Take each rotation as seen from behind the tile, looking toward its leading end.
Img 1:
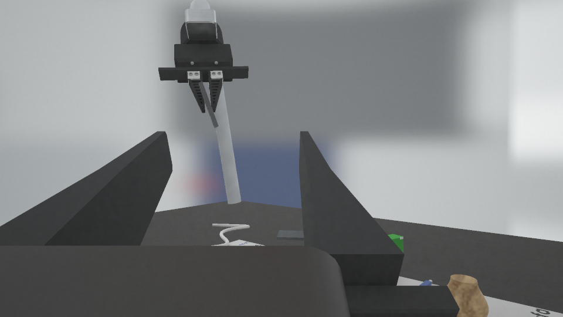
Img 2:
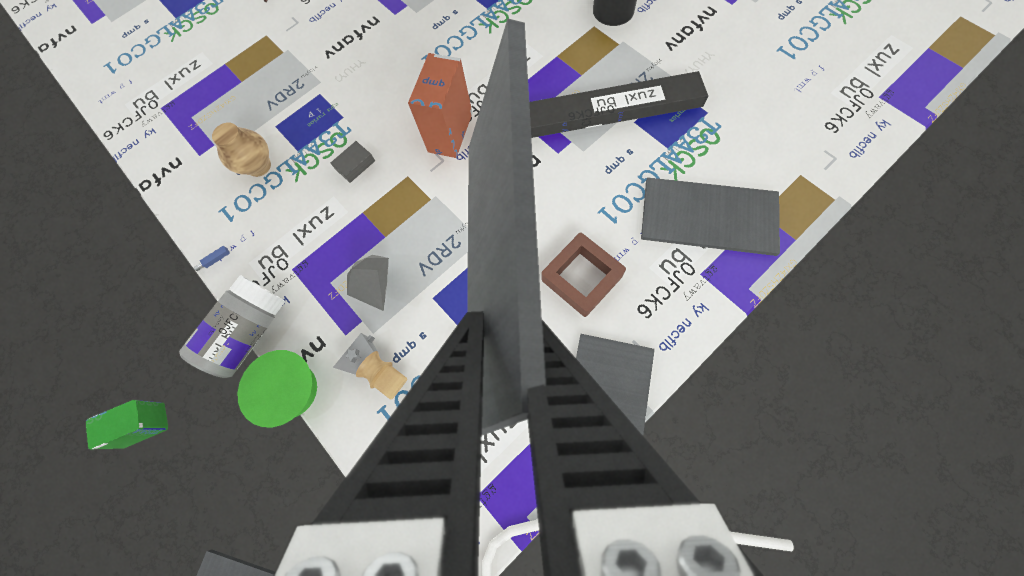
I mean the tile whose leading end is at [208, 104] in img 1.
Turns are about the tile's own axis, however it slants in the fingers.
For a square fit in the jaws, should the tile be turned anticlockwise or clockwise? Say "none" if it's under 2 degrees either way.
Anticlockwise
